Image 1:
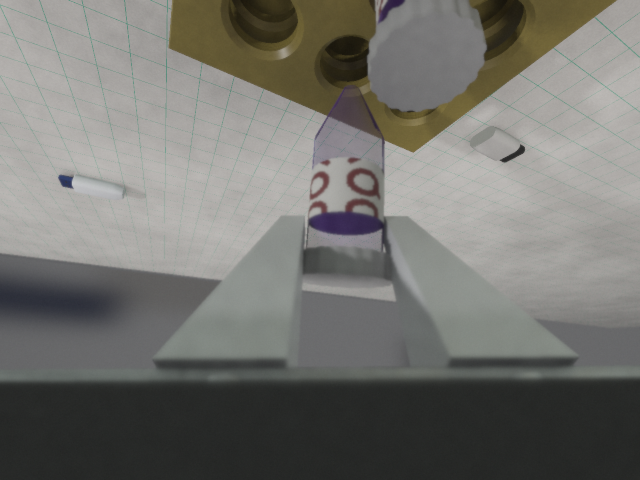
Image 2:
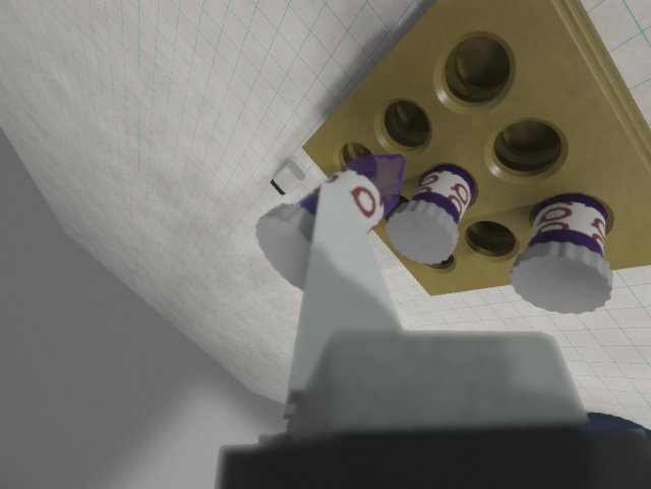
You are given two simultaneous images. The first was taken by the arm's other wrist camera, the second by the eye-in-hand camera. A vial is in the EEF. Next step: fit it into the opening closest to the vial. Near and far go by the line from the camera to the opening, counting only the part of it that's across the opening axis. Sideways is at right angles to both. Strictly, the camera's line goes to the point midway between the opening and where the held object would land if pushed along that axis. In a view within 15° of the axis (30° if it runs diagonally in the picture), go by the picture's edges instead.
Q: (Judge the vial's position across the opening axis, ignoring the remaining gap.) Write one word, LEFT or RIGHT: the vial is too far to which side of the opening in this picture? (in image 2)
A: RIGHT
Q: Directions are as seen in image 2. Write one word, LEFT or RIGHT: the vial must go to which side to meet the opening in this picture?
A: LEFT
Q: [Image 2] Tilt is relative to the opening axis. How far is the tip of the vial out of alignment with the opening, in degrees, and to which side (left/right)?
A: 6.1 degrees, right
